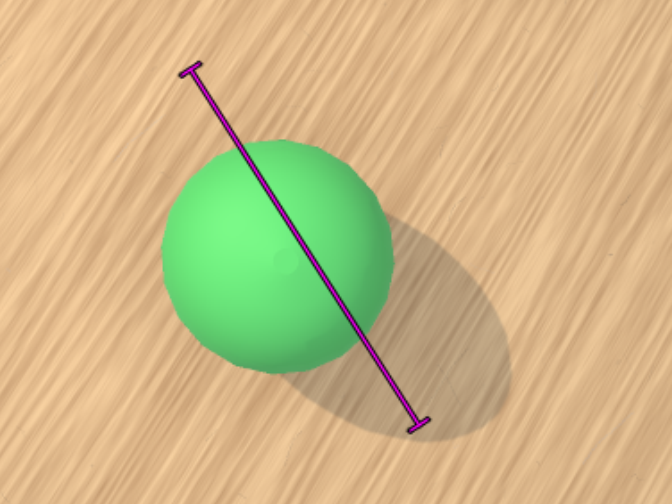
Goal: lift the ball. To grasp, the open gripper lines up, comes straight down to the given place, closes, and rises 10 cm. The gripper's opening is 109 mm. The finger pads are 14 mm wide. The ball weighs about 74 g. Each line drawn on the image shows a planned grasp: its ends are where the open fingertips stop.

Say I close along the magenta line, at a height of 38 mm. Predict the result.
It's held firmly, and lifts cleanly.
